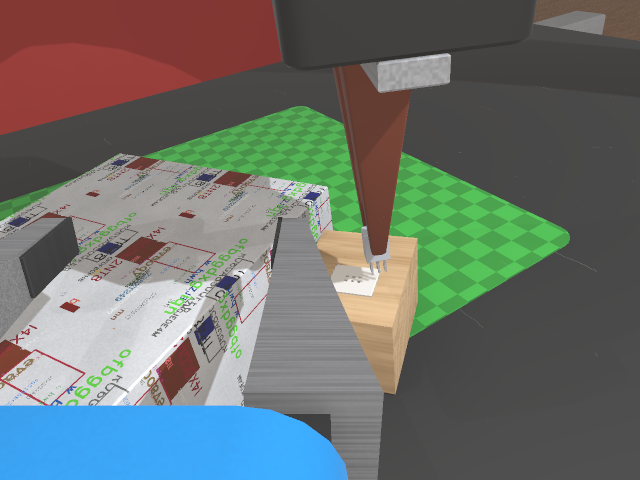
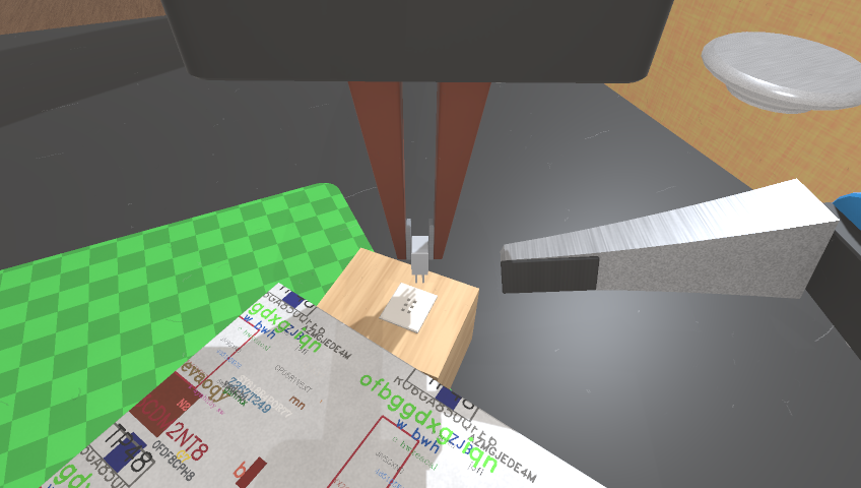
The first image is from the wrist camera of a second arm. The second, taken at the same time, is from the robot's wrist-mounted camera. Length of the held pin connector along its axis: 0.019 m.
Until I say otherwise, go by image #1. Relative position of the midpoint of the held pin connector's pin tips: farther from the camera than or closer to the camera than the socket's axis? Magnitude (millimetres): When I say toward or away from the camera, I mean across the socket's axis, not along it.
3 mm closer

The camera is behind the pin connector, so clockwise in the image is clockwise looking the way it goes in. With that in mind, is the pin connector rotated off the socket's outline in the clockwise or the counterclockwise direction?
It's rotated off in the counterclockwise direction.

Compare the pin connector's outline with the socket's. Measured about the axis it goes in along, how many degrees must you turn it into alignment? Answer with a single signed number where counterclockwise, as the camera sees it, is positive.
-24.7 degrees

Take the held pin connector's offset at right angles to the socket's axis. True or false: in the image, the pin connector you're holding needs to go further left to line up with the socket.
True
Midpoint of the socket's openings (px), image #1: (353, 278)
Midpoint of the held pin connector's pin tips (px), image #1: (378, 270)
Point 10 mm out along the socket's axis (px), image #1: (350, 258)
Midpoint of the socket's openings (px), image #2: (408, 305)
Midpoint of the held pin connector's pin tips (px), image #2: (419, 277)
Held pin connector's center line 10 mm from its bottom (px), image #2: (419, 260)
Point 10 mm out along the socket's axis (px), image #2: (408, 289)
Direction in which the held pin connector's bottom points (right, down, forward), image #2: [-0.02, 0.67, 0.74]
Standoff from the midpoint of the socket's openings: 5 mm
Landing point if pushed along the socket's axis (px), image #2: (419, 286)
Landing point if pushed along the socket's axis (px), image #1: (379, 281)
